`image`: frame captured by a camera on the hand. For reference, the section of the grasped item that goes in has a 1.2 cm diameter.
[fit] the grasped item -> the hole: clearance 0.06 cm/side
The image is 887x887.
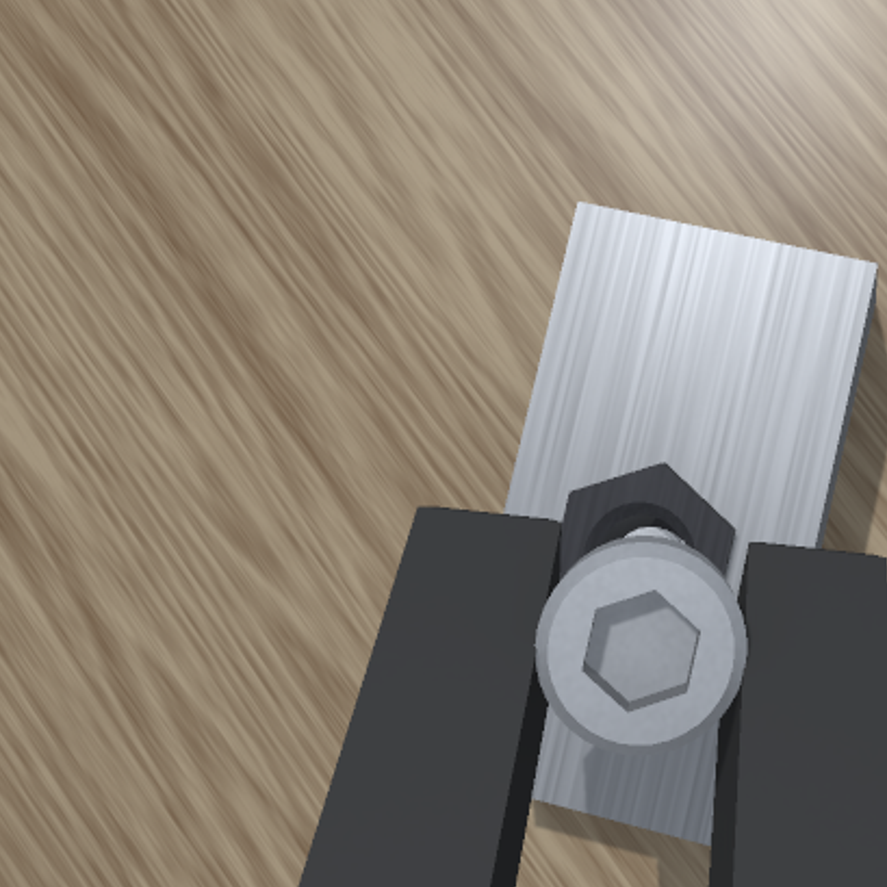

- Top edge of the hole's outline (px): (639, 515)
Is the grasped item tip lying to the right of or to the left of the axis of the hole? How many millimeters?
Right, 3.6 mm
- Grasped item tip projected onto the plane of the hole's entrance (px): (663, 562)
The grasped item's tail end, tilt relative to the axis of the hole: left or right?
Right
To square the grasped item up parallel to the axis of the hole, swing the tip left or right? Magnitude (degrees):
Right, 10°
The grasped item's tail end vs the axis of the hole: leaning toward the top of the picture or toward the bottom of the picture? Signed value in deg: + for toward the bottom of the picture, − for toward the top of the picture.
1
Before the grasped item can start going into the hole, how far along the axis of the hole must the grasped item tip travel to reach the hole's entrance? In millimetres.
Can't tell exactly when looking along the axis: probably 5 to 24 mm. A look from the side would help.
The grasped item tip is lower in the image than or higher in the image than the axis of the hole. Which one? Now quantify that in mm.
Lower, 0.5 mm
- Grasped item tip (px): (651, 568)
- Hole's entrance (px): (639, 559)
